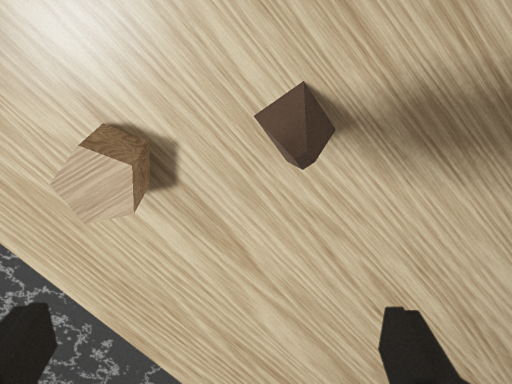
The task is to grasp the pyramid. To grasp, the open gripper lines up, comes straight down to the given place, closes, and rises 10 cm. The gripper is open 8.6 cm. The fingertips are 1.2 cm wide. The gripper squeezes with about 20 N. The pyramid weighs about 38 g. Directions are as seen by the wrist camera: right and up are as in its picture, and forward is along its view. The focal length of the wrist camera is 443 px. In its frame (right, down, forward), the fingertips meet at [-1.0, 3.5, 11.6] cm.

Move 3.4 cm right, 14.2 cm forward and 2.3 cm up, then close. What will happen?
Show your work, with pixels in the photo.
Open fingertips: [223, 212] and [370, 213]
Their height above the table: 5.2 cm
Way in: clear.
Between the pads: nothing. They close 2.3 cm to the side of it.
Answer: The fingers miss it, and close on air.
